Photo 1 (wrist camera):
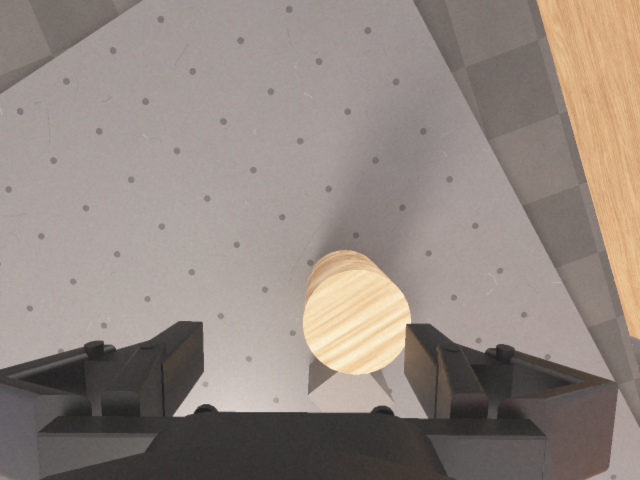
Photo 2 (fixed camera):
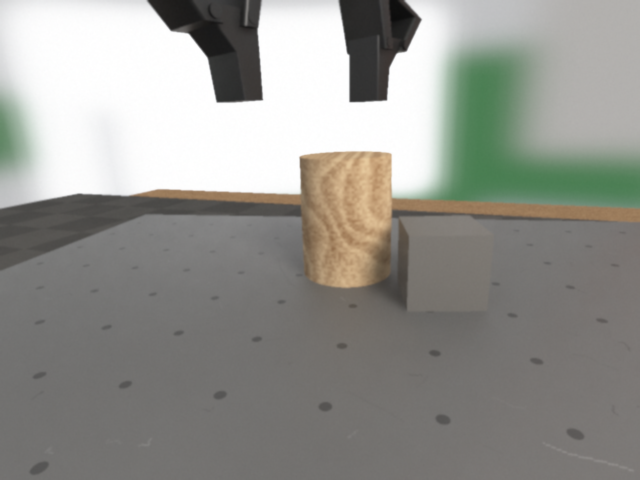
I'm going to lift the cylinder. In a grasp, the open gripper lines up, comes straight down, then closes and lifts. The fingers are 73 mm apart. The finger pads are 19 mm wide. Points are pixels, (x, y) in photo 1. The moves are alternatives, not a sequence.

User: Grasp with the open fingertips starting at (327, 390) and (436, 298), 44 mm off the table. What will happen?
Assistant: It slips out as the fingers close.

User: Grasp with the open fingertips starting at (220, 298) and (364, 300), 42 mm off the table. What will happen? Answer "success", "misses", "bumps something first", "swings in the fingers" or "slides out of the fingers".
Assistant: bumps something first

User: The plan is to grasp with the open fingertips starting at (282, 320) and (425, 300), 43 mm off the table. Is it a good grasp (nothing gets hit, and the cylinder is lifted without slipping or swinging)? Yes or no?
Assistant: Yes

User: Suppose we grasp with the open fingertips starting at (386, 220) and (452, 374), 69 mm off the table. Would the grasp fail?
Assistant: Yes

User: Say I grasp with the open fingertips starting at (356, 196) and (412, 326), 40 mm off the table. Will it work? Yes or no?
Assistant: No

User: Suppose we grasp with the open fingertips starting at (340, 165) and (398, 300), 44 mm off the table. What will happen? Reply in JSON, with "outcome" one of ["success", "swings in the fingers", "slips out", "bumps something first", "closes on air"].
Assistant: {"outcome": "bumps something first"}

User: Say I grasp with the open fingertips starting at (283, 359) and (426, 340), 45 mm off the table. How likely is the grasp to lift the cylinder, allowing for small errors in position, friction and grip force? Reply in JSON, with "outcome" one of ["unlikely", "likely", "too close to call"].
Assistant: {"outcome": "too close to call"}

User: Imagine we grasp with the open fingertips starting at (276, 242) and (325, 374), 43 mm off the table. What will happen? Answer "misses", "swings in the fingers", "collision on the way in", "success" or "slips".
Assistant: slips

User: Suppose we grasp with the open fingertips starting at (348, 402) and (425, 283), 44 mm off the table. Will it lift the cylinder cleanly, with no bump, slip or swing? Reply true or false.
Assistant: false
